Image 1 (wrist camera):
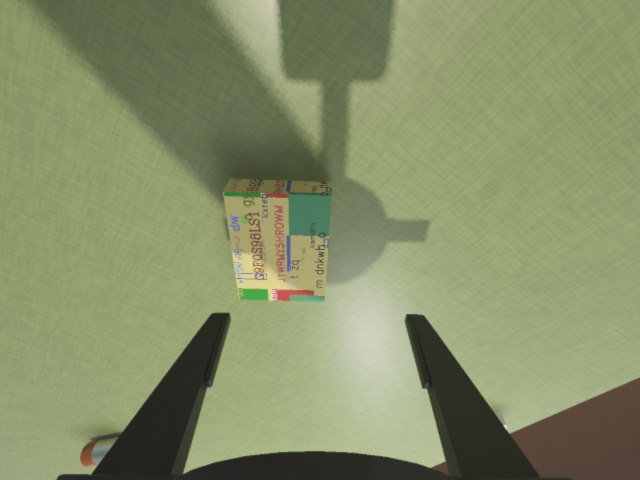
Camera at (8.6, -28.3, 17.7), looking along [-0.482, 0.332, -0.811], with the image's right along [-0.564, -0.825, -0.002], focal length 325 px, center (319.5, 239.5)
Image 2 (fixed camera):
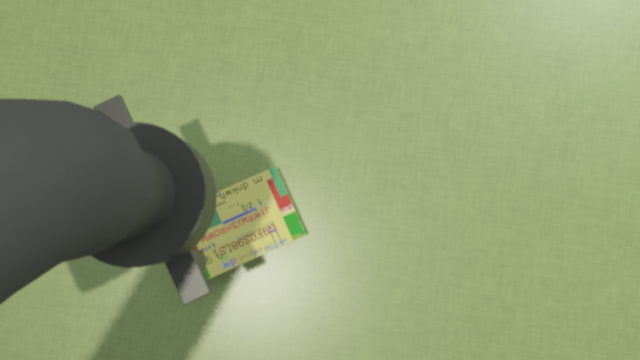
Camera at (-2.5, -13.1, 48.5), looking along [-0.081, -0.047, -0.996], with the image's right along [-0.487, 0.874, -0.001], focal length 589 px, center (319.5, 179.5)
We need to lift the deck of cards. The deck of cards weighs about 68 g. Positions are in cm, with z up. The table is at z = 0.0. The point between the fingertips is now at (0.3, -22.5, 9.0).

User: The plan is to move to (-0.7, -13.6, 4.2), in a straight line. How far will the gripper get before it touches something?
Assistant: All the way
